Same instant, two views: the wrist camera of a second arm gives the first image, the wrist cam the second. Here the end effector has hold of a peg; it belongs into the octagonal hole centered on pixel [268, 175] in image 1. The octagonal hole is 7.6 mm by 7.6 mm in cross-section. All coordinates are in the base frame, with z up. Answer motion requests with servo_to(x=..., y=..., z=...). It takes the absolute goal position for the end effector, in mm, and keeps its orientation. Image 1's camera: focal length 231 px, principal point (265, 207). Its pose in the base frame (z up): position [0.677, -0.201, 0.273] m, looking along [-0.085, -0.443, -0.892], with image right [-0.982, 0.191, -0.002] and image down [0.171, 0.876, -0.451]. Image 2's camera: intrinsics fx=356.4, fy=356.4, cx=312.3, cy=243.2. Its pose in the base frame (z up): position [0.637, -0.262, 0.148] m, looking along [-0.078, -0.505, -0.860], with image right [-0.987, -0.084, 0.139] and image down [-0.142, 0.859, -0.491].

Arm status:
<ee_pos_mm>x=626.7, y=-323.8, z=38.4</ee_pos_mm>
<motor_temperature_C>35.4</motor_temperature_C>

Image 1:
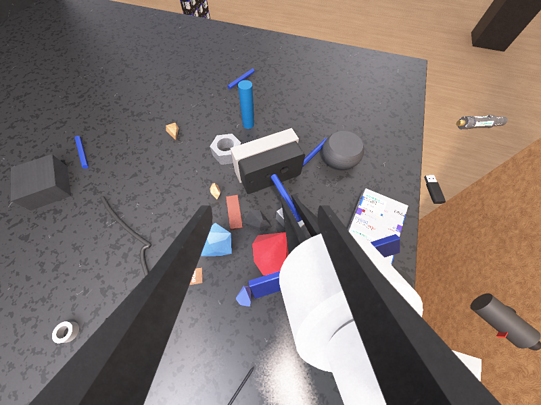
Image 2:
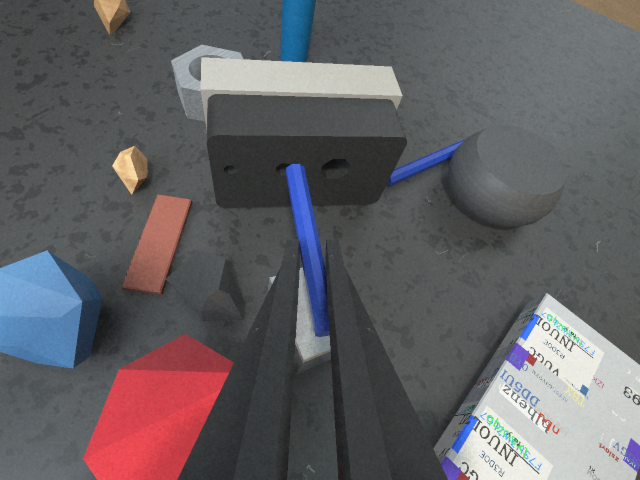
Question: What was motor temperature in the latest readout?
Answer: 35.4 C

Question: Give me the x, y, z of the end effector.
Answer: x=626.7, y=-323.8, z=38.4

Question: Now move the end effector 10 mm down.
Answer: servo_to(x=626.7, y=-323.8, z=28.4)
